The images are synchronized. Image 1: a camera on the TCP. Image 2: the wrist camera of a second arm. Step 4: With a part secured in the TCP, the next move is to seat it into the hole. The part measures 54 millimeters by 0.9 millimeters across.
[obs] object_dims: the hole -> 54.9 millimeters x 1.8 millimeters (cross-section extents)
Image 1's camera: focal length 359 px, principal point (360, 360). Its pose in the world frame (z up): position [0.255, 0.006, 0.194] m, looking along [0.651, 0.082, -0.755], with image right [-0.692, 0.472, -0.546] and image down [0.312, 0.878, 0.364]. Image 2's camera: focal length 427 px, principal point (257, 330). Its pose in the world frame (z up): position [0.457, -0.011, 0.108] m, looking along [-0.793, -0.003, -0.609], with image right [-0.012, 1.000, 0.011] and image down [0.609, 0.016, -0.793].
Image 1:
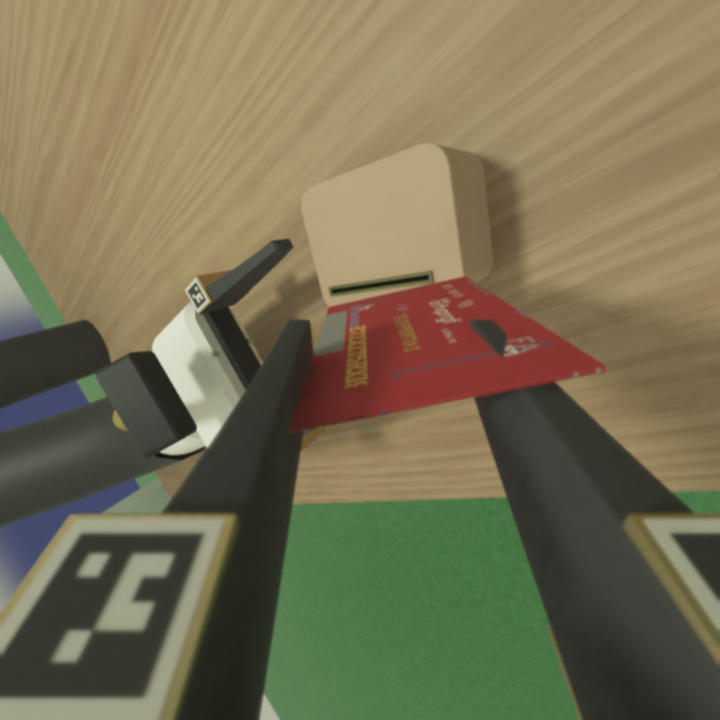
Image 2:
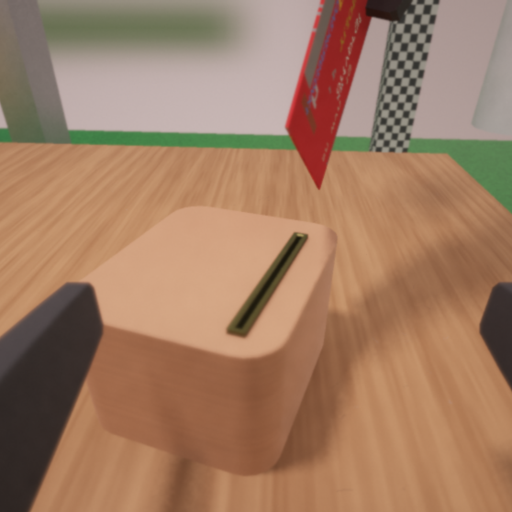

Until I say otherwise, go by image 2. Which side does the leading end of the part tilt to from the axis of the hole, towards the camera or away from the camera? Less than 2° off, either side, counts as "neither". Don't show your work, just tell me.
Towards

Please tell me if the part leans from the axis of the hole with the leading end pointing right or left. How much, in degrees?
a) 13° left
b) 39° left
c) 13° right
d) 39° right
a

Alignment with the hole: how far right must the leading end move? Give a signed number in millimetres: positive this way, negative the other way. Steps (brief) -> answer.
Leading end at (305, 165), hole at (274, 273)
Gap along the axis ≈ 23.6 mm
Pushed straight in, it lands at (300, 239)
Its miss has a component of 23.6 px right
Scale that way ≈ 3.27 px/mm
Offset = 23.6 / 3.27 = 7.2 mm
So: -7.2

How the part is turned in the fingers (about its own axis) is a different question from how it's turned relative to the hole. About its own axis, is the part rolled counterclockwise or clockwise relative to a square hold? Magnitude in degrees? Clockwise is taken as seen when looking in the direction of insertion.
Counterclockwise, 13°

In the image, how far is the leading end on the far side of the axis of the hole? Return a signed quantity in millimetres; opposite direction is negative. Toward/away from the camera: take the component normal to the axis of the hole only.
22.7

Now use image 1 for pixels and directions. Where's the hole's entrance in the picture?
(375, 285)

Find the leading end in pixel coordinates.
(396, 292)

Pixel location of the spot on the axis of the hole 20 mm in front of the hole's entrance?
(351, 294)

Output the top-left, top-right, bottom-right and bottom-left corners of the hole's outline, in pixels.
(332, 290), (426, 275), (427, 279), (332, 293)

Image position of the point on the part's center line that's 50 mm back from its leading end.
(413, 333)

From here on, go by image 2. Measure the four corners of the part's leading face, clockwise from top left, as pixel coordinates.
(285, 130), (289, 130), (319, 189), (316, 188)

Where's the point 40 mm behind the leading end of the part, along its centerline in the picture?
(347, 22)

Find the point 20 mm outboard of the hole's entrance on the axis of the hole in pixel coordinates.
(276, 205)

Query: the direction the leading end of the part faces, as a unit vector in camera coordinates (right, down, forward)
[-0.28, 0.95, 0.13]

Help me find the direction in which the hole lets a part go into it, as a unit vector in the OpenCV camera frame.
[-0.01, 0.79, 0.61]

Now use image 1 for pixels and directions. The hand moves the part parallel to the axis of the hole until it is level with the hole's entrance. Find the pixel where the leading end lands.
(421, 280)

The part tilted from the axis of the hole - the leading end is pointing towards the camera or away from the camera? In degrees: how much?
Away, 31°

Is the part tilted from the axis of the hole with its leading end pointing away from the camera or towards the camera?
Away
